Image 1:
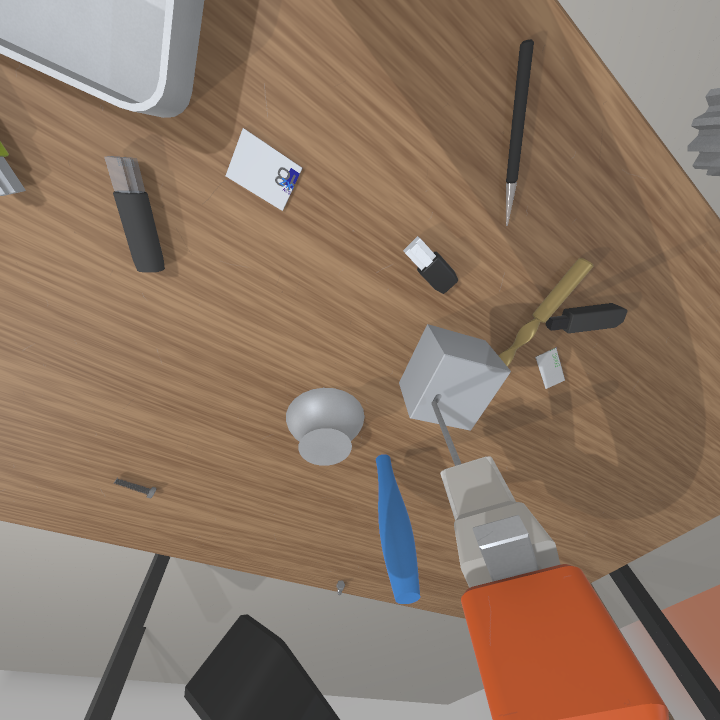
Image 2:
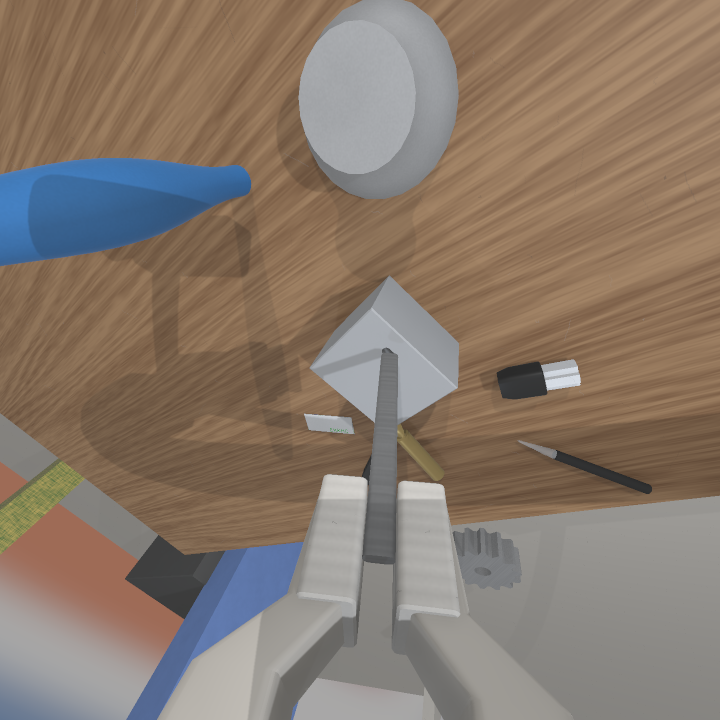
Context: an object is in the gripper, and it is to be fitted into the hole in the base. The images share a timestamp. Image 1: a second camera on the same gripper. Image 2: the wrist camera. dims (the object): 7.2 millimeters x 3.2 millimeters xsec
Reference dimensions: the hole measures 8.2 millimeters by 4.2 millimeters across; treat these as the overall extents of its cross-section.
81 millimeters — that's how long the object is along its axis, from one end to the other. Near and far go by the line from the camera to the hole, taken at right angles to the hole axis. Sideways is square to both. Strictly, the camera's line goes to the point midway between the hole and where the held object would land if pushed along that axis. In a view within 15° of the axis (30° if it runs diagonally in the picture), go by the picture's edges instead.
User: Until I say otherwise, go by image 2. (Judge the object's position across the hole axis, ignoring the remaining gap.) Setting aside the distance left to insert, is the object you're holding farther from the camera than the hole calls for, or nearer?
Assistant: Nearer
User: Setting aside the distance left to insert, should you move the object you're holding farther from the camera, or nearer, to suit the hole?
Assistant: Farther
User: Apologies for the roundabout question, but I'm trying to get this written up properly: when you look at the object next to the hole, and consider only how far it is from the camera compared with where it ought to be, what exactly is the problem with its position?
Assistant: It's too close to the camera
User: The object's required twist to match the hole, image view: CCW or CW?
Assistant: CW
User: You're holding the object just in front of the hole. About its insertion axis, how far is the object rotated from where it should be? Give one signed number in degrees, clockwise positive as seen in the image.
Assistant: -41°
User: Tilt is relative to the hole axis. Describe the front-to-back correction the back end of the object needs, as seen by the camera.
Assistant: Leaning away from the camera
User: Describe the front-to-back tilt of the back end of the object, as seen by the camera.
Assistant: Leaning toward the camera
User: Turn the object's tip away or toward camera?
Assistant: toward
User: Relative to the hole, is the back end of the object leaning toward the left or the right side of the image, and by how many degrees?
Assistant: Toward the right side, 8 degrees
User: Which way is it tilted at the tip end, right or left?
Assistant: left
